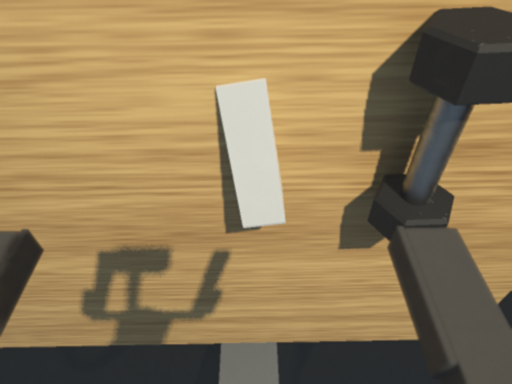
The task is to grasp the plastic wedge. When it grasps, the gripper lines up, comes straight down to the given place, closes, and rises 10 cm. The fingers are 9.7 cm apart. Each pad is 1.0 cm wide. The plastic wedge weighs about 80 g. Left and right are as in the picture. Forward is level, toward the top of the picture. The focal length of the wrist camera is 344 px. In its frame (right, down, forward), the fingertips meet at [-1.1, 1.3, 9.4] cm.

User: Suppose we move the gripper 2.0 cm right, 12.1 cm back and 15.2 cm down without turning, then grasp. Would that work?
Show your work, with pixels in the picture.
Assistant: Open fingertips: [206, 179] and [322, 178]
Their height above the table: 1.4 cm
Way in: clear.
The fingers overlap it by 2.3 cm from their tips.
Width at the pads: 3.7 cm
Once gripped, the pads press on it about 10° from head-on.
Weight: about 80 g
Center of mass: [256, 168], 1.2 cm horizontally from the middle of where it's gripped
The pads can hold that.
Answer: Yes.

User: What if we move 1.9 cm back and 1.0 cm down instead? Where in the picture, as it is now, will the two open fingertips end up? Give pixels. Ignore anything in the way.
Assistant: [75, 248] and [367, 246]

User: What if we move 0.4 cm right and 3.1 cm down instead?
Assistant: [90, 164] and [378, 163]
